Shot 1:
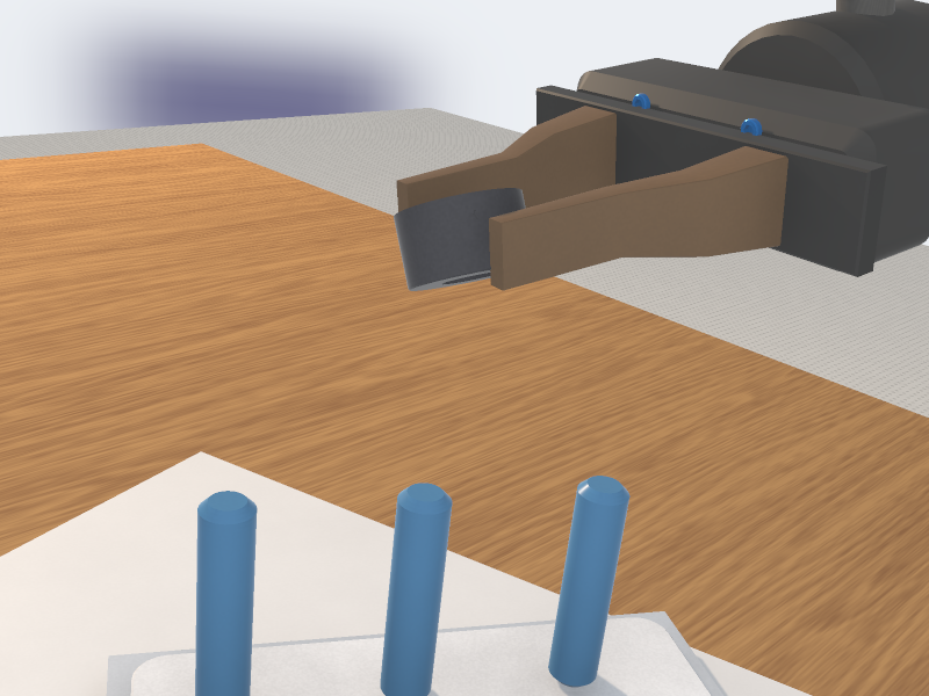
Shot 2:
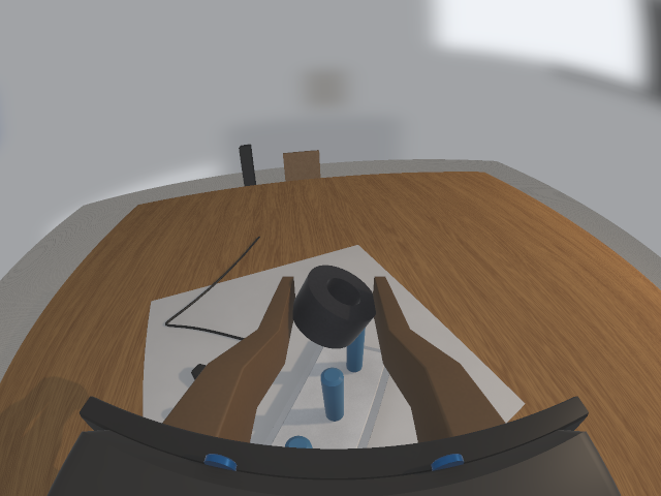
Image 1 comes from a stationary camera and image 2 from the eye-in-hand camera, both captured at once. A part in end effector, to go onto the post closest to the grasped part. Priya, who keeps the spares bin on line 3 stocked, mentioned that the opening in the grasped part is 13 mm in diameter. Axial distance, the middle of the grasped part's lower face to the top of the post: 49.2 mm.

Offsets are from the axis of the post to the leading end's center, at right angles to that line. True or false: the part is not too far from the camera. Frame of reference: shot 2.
True

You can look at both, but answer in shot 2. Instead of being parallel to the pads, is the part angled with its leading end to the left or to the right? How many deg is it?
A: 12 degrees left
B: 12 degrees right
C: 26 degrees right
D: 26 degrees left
D

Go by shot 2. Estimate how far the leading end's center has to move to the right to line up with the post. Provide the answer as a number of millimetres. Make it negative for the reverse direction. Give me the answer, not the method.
1.3

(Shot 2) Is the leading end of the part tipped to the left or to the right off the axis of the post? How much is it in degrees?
28 degrees left

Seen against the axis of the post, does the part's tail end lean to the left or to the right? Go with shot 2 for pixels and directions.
right

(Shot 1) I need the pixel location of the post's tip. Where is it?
(425, 492)

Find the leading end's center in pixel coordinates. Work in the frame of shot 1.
(472, 277)

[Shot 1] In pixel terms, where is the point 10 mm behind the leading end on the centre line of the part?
(463, 229)

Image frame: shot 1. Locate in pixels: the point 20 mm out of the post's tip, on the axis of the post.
(434, 409)

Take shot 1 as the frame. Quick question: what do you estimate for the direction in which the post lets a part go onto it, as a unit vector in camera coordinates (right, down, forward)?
[-0.10, 0.92, 0.37]

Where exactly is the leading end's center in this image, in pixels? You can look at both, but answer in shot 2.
(324, 319)

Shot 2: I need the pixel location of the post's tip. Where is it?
(331, 374)

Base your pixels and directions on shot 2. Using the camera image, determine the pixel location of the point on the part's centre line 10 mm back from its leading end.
(337, 301)

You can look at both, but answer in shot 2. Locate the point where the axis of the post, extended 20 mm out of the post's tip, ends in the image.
(330, 353)

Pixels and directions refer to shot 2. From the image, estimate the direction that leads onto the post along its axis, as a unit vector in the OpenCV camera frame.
[0.03, 0.86, 0.51]

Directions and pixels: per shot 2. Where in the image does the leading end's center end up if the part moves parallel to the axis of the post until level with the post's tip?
(330, 384)

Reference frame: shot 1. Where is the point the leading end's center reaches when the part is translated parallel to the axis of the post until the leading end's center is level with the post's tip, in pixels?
(449, 488)

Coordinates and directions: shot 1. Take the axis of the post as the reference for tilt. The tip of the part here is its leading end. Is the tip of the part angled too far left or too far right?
Too far right

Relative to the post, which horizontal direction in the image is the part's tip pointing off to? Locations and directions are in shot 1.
Right
